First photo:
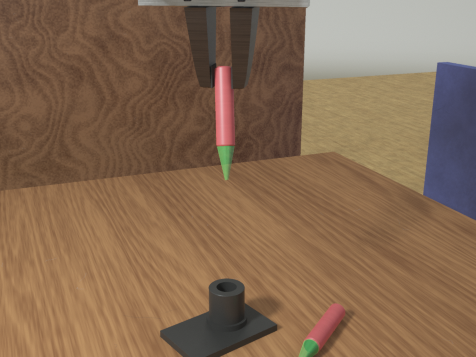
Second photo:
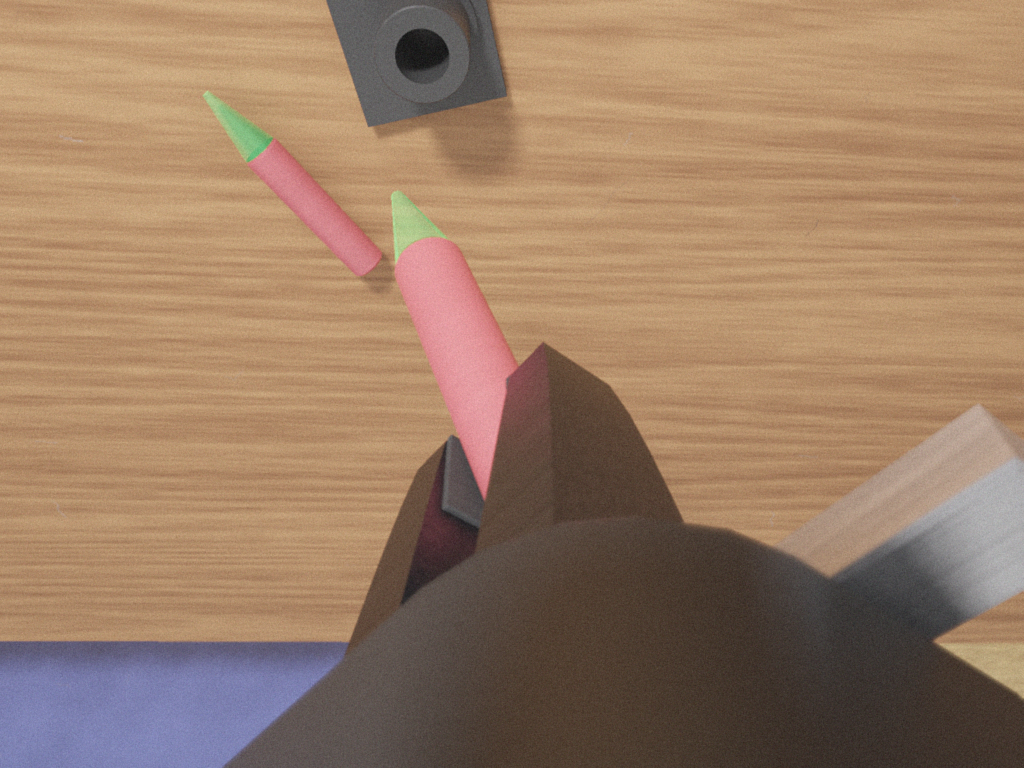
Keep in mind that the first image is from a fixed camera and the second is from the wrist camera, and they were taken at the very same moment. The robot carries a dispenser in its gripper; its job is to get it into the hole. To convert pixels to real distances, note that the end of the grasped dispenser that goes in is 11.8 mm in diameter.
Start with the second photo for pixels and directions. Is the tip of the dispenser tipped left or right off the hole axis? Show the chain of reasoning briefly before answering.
Tip at (397, 195)
50 mm back along its center line: (474, 365)
If it were straight, that would be at (375, 349)
The difference has a component of 100.5 px right
At about 6.52 px/mm, that's 100.5 / 6.52 = 15.4 mm
Its rear end leans asin(15.4 / 50) = 18° that way, so its tip points left
Answer: left
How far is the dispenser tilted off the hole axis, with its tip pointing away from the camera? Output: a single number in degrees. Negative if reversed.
-3
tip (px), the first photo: (226, 179)
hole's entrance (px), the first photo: (226, 286)
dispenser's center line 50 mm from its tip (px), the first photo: (224, 106)
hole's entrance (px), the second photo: (422, 56)
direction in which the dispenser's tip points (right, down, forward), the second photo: [-0.33, -0.68, 0.66]
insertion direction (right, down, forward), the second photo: [-0.04, -0.63, 0.77]
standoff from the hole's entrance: 82.1 mm
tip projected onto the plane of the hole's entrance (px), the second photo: (417, 55)
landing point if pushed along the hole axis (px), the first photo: (227, 287)
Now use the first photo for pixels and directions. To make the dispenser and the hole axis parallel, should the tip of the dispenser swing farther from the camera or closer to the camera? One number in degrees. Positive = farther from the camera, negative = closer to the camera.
18
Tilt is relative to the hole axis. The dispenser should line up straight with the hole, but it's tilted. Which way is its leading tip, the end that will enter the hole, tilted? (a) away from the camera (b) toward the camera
b
